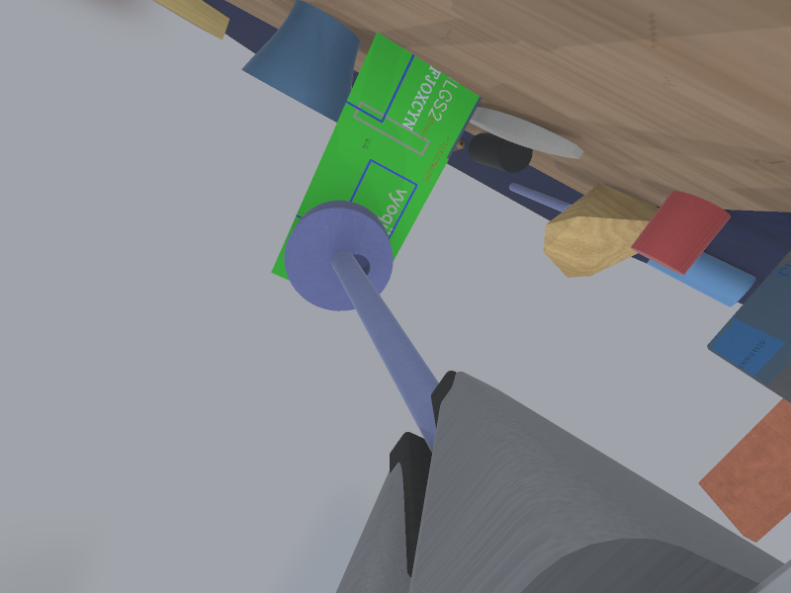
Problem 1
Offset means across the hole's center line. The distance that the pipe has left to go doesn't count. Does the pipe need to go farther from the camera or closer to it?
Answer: Farther from the camera, by 3 mm.
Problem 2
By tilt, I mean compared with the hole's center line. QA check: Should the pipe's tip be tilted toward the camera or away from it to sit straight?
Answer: The tip should be tilted 5.9° away from the camera.
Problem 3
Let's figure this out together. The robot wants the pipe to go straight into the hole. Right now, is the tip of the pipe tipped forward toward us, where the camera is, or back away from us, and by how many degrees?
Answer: Forward toward us, 5.9 degrees.
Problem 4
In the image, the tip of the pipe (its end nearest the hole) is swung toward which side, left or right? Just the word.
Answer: left
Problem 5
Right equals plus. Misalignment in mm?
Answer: -6 mm
